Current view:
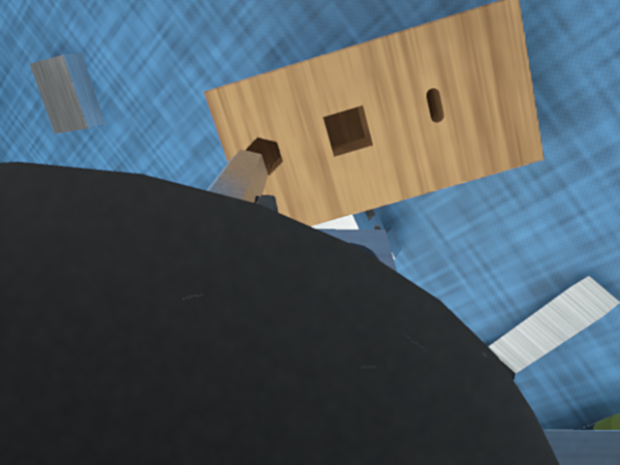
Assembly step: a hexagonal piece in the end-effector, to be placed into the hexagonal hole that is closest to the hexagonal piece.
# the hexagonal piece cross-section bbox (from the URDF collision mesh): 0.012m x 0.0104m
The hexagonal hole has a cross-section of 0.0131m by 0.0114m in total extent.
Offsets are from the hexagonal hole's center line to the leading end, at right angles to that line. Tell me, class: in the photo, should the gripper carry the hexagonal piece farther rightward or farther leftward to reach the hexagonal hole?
It should carry it farther rightward.
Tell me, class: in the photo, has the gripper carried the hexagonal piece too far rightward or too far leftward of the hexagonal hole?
It has carried it too far leftward.
